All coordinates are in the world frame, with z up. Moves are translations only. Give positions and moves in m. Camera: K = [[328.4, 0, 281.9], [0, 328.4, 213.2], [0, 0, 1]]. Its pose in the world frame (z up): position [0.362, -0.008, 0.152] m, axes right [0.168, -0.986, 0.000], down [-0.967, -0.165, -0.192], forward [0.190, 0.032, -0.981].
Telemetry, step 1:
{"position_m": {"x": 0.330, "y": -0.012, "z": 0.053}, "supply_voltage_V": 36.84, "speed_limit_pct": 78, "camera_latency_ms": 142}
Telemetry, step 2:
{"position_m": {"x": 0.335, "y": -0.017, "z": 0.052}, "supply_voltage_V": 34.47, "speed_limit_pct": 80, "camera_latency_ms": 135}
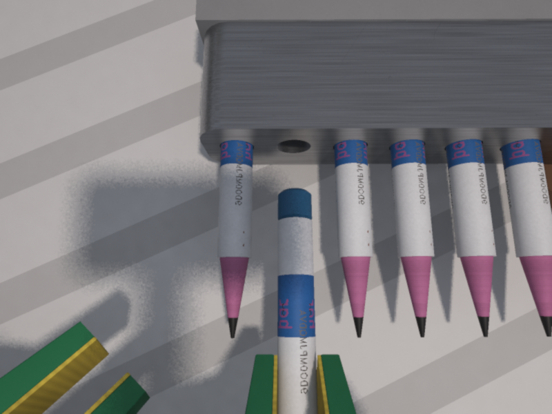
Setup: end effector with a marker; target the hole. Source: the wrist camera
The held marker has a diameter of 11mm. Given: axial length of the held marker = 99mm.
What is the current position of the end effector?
{"x": 0.335, "y": -0.017, "z": 0.052}
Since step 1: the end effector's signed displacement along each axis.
{"x": 0.005, "y": -0.005, "z": -0.001}
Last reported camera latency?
135 ms
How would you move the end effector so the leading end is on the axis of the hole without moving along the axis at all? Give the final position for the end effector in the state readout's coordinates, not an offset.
{"x": 0.335, "y": -0.017, "z": 0.050}
